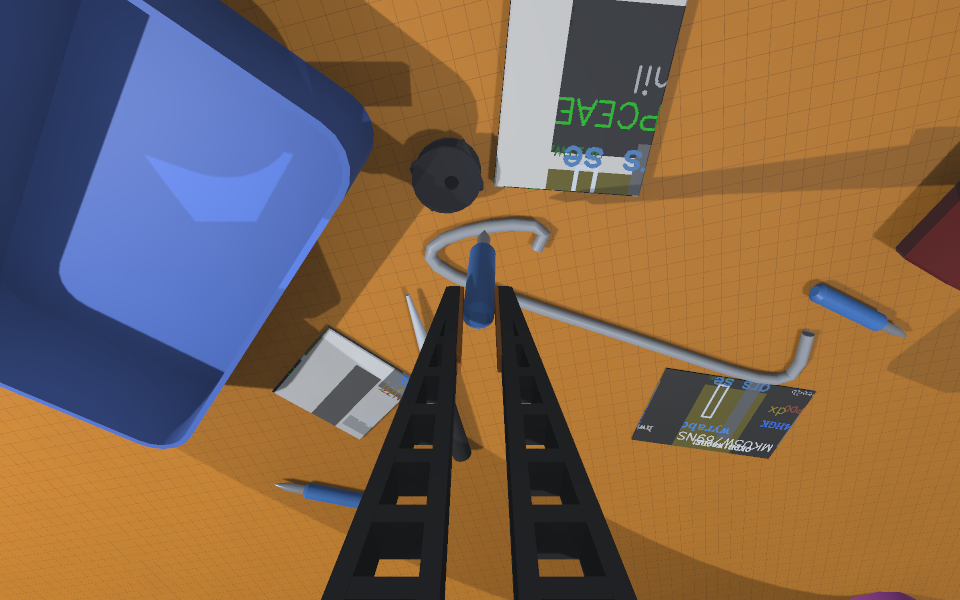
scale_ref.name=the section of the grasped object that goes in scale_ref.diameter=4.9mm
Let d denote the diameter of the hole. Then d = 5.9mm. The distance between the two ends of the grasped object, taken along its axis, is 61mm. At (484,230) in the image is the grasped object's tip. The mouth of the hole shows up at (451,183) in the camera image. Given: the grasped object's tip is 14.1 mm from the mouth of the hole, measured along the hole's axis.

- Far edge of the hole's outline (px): (451,190)
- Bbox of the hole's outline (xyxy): [444, 175, 459, 190]
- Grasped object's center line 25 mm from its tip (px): (482,261)
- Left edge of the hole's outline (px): (444,182)
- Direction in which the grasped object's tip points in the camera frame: [0.04, -0.52, 0.85]
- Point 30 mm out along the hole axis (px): (447,212)
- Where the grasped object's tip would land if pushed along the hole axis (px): (484,216)
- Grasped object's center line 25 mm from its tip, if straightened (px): (485,261)
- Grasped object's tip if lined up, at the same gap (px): (449,195)

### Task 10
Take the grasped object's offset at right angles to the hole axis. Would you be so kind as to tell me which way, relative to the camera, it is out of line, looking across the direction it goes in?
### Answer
Away from the camera

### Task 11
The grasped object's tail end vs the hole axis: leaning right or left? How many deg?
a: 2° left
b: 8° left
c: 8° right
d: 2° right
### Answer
a

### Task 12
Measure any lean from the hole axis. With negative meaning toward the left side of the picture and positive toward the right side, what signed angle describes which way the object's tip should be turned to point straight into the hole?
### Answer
-2°
